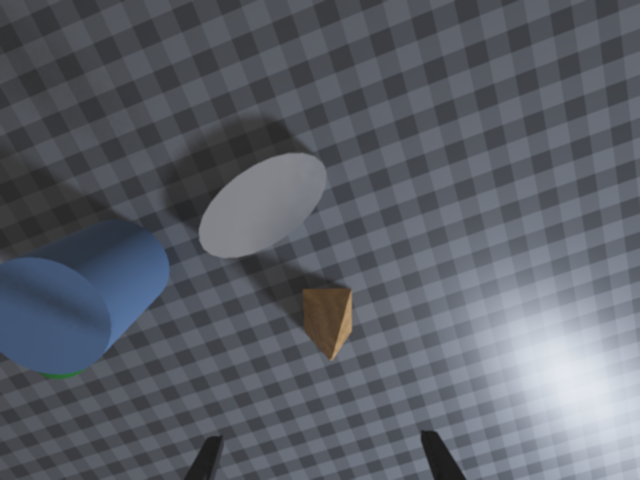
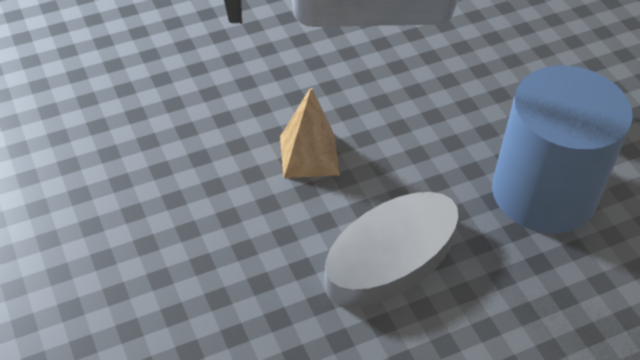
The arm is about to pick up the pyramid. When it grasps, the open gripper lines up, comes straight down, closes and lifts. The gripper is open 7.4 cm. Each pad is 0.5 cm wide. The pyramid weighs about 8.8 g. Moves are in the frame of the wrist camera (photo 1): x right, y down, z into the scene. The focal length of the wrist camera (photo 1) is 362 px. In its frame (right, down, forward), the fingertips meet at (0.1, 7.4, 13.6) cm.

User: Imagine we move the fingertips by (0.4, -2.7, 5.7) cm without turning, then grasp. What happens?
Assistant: It's held firmly, and lifts cleanly.
